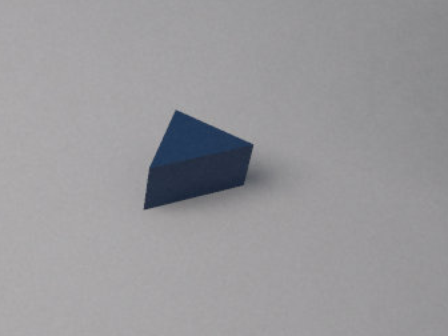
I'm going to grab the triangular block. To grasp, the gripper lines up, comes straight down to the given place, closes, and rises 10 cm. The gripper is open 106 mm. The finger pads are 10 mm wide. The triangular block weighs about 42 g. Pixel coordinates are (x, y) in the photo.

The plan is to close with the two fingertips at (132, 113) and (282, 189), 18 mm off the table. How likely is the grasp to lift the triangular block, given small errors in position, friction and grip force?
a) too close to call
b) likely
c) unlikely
b
